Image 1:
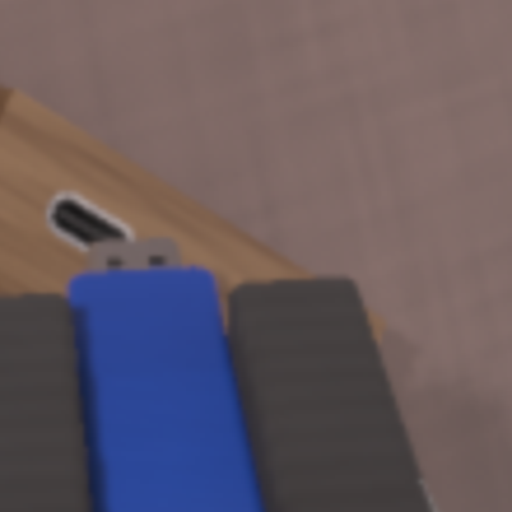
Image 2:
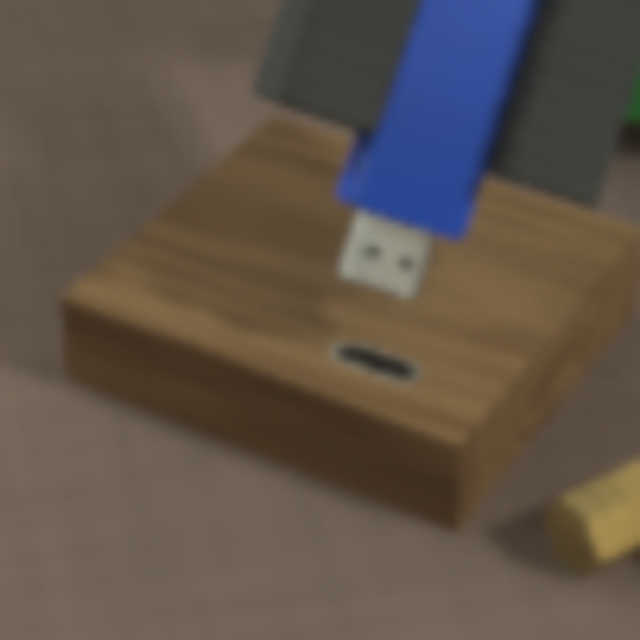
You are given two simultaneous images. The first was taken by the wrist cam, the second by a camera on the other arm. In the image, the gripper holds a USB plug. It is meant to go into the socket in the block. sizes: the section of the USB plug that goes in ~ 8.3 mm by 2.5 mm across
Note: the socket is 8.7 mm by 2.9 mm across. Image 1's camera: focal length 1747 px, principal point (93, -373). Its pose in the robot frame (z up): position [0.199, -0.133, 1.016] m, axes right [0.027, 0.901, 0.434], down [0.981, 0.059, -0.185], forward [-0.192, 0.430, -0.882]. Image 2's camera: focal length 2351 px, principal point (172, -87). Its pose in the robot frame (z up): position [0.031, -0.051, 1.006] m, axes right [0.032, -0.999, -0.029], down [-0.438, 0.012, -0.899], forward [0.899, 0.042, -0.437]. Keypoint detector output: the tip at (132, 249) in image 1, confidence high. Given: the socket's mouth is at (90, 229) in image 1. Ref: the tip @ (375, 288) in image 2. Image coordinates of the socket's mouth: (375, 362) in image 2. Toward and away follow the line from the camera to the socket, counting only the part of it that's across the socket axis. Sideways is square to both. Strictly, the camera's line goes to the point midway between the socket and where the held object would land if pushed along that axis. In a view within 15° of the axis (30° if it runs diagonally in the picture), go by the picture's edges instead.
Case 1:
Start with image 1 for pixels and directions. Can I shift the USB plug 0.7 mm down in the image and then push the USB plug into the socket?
Not yet. That move goes the wrong way. Swing the USB plug's rear end 33 degrees up in the image and 11 degrees away from the camera, pivoting on its tip. Roll it 38 degrees clockwise, as seen from its rear end. Shift the USB plug 0.7 mm up in the image. Then slide it straight in.
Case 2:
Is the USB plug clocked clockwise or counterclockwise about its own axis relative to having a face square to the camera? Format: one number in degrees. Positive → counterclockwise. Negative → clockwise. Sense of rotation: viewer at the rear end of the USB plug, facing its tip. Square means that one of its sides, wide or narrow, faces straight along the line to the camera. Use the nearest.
-7
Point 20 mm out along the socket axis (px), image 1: (196, 258)
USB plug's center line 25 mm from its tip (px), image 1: (164, 462)
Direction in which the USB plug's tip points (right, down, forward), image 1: [-0.07, -0.29, 0.95]
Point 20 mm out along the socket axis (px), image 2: (377, 191)
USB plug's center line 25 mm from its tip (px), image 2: (454, 46)
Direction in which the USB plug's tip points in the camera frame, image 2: [-0.32, 0.95, -0.05]
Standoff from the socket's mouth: 8.3 mm
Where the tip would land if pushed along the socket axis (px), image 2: (375, 357)
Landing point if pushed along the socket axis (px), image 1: (91, 238)
